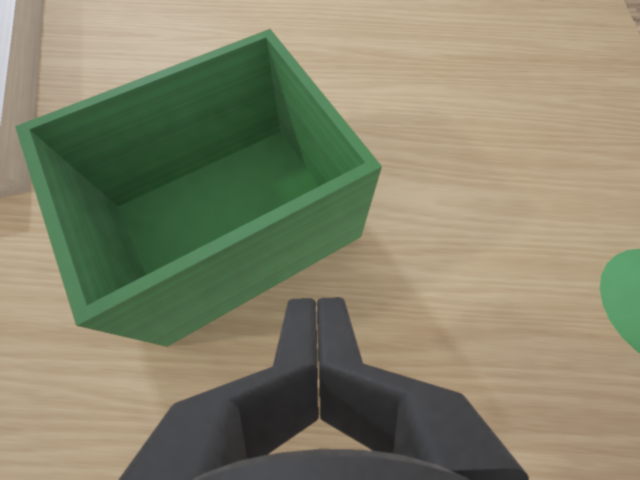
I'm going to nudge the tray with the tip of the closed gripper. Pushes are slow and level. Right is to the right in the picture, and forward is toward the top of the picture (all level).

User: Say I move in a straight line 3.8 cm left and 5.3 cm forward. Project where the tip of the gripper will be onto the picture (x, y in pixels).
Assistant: [215, 179]

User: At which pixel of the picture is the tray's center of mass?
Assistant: [221, 197]

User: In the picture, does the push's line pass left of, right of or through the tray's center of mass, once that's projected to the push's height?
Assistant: Through it

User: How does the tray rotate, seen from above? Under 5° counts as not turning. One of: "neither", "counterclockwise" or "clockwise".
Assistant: neither

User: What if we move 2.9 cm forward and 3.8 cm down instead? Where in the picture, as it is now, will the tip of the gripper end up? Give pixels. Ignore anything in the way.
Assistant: [317, 271]

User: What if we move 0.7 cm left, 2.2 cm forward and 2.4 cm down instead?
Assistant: [299, 279]

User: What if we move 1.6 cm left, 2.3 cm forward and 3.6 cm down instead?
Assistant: [282, 283]

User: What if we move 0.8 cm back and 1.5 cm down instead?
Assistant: [317, 355]

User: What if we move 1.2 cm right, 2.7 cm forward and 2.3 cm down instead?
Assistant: [346, 266]

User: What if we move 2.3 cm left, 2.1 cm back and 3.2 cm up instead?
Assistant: [199, 408]
